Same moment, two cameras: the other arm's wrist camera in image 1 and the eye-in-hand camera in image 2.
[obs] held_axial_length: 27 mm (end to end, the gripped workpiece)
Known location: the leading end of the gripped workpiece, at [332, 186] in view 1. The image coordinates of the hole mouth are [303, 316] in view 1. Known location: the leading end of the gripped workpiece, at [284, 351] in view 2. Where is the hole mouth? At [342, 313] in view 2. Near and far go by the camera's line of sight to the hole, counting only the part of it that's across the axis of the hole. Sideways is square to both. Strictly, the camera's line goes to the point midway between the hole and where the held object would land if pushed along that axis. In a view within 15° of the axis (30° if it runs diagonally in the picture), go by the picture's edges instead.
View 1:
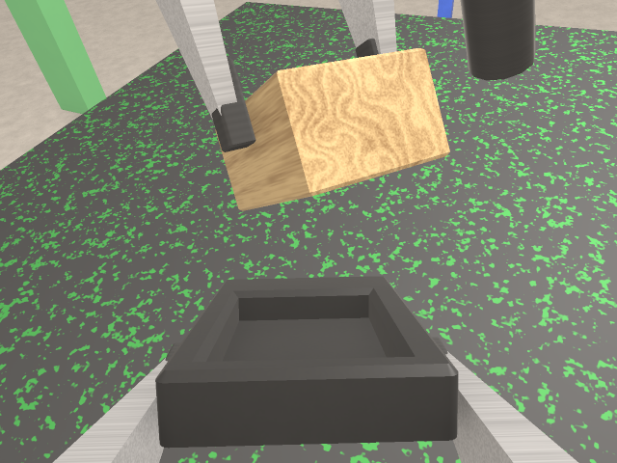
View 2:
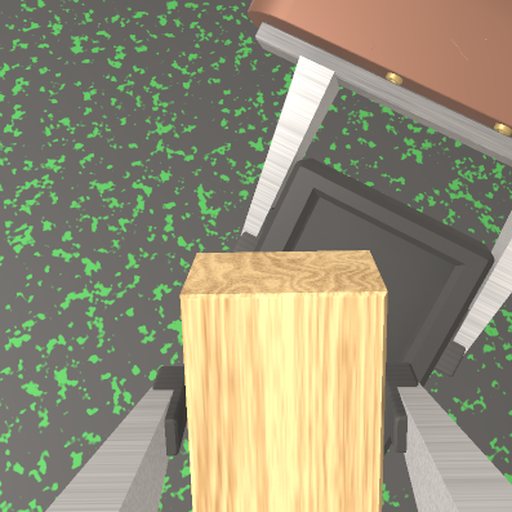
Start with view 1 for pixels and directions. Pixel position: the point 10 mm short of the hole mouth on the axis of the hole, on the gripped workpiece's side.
[302, 281]
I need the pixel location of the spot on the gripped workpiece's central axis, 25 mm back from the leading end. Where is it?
[308, 98]
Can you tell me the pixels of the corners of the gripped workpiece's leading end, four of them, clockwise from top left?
[242, 211], [345, 181], [446, 156], [312, 196]
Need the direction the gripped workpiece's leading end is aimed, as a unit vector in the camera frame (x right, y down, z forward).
[0.27, 0.96, 0.10]
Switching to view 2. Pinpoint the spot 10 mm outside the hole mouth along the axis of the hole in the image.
[337, 323]
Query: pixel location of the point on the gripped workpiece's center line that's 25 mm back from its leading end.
[285, 408]
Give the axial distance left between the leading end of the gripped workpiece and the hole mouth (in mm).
36 mm
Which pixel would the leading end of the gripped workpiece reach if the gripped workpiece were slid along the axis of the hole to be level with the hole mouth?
[309, 310]
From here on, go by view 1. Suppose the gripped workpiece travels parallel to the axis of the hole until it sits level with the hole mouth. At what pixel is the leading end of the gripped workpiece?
[334, 311]
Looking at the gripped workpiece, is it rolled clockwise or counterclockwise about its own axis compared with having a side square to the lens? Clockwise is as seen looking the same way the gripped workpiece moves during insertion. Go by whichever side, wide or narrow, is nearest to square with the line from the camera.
Counterclockwise
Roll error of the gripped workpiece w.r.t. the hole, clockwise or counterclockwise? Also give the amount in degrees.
Counterclockwise, 26°
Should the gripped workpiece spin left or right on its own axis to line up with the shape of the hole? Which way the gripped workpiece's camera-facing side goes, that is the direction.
Left
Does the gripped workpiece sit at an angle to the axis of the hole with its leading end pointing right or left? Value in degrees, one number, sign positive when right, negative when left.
14
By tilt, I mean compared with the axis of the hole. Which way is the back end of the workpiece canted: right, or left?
It's canted left.
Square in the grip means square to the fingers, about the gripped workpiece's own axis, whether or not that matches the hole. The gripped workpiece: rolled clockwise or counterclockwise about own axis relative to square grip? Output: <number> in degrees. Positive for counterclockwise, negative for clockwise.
0
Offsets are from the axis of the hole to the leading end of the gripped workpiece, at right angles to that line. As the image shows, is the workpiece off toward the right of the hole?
Yes
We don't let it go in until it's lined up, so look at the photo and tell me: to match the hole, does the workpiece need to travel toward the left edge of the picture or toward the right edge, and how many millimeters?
Toward the left edge, 9 mm
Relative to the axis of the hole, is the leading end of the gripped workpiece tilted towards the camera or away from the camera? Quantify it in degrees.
Towards, 1°
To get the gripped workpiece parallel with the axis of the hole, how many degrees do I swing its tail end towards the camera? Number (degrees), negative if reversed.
1
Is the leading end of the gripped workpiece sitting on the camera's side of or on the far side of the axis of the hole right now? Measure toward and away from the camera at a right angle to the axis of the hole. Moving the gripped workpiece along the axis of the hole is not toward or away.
Far side
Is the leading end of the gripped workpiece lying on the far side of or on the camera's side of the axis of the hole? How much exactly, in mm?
Far side, 4 mm
